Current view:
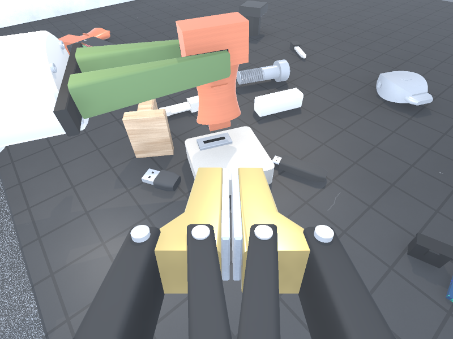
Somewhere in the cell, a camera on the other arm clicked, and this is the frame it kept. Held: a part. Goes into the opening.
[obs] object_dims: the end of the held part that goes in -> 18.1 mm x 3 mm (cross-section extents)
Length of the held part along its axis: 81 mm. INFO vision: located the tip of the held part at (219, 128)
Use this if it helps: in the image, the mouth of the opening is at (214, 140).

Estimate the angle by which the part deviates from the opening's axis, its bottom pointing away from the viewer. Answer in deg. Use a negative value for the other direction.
0

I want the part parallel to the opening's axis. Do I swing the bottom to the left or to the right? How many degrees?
Left, 1°

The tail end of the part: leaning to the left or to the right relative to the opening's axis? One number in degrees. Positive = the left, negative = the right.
1

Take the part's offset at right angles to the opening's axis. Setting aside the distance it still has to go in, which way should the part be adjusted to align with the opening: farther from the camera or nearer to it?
Nearer

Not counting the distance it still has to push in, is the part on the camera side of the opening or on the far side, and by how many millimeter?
On the far side, 3.8 mm.

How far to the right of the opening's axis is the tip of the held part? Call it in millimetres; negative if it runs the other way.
5.3

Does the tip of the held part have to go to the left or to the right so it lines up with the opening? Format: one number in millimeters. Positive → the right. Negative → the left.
-5.3

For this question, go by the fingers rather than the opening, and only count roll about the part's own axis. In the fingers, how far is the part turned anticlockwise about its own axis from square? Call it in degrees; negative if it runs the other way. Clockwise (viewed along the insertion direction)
1
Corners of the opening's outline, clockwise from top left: (203, 141), (224, 136), (225, 139), (204, 143)
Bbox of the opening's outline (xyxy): [203, 136, 225, 143]
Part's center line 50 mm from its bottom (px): (215, 69)
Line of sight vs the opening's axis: 50°
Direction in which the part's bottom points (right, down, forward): [0.04, 0.69, 0.72]
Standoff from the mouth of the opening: 9.4 mm
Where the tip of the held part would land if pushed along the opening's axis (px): (220, 136)
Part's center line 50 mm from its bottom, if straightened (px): (217, 69)
